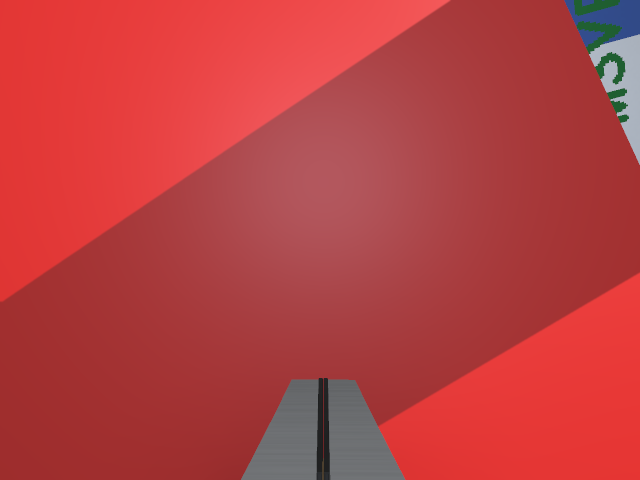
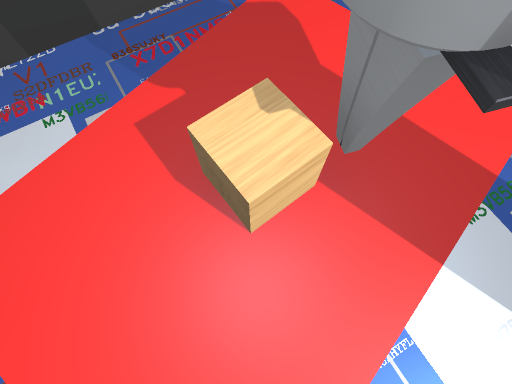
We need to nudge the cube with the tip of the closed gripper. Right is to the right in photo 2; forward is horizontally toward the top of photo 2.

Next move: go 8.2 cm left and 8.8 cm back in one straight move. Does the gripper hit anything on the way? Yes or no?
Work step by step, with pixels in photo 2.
Path of the gripper's tip: (347, 144) to (220, 277)
Height above the table: 1.7 cm to 1.7 cm
After 2.1 cm, a finger hits the cube at (332, 143).
Answer: Yes
